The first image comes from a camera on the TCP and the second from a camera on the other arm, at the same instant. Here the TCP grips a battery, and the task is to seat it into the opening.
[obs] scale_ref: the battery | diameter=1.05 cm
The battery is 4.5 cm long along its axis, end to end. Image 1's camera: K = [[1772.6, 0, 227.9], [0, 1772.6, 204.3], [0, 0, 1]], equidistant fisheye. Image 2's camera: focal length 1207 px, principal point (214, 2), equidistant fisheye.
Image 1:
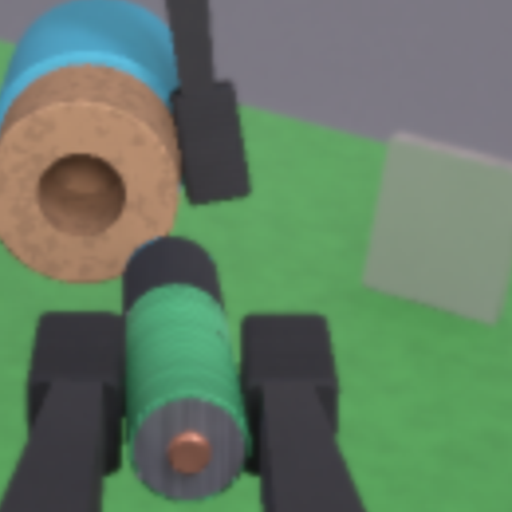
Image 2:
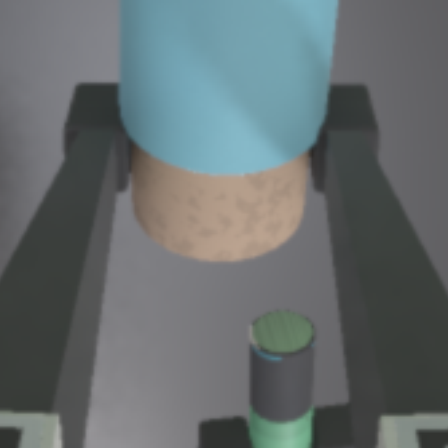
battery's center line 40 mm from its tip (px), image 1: (186, 430)
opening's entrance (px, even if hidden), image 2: (217, 203)
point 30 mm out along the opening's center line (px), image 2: (210, 343)
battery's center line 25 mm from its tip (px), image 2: (280, 433)
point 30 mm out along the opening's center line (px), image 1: (65, 294)
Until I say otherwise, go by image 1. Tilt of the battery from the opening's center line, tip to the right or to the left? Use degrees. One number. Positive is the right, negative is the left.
-2
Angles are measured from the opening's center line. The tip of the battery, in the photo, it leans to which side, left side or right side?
left
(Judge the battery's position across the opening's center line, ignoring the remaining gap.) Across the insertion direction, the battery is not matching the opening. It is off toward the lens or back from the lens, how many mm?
Toward the lens, 1.8 mm.
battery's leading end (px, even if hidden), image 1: (170, 280)
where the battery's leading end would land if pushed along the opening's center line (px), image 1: (172, 190)
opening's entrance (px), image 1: (81, 195)
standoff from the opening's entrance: 28.0 mm
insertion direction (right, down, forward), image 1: [-0.02, -0.36, 0.93]
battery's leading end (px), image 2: (282, 331)
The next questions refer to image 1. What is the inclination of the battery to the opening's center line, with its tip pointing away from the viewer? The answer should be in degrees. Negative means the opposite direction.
+5
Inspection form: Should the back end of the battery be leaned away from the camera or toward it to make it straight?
The back end should be leaned 5° away from the camera.
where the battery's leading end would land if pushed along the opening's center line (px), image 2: (296, 200)
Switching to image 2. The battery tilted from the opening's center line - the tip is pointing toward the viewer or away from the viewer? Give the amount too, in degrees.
away, 4°
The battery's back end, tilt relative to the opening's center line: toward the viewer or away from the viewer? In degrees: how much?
toward, 4°
